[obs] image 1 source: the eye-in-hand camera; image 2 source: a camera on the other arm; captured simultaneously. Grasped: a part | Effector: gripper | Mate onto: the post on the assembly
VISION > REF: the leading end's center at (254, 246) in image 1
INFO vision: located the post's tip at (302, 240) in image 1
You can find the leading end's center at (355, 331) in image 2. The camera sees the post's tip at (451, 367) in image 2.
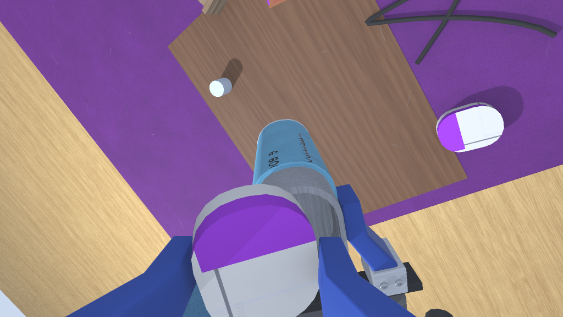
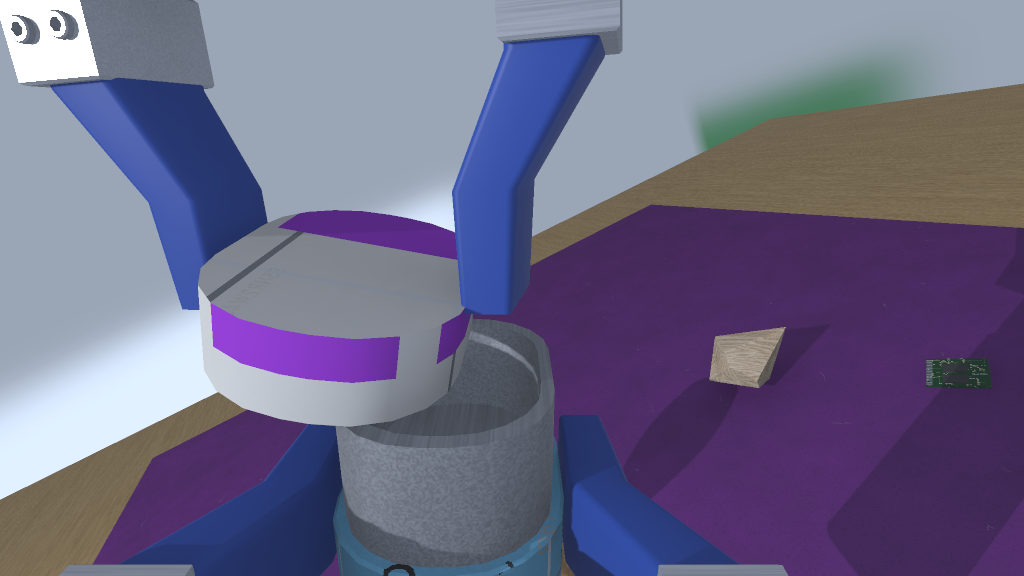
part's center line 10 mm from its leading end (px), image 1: (258, 263)

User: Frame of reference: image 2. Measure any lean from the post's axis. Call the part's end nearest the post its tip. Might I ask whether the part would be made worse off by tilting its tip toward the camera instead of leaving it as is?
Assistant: No

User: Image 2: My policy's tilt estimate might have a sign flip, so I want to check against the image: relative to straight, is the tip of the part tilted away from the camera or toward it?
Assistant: The tip is tilted away from the camera.
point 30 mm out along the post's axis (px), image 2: (445, 217)

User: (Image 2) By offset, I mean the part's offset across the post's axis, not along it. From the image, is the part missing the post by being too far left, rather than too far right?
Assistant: Yes

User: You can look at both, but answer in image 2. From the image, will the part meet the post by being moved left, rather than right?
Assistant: No

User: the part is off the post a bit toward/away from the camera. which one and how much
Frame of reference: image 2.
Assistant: away, 10.0 mm

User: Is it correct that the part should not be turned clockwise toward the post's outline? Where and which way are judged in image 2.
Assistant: Yes

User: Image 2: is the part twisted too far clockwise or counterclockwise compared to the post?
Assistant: clockwise
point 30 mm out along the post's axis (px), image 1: (311, 291)
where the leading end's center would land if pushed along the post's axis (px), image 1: (255, 239)
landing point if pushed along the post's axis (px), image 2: (357, 355)

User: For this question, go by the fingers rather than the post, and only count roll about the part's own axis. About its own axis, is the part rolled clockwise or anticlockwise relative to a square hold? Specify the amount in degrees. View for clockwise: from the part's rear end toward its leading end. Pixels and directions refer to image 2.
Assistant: 8° anticlockwise

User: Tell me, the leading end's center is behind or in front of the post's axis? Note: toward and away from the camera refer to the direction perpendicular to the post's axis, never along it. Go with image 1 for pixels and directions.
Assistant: in front

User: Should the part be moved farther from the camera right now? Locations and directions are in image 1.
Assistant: Yes
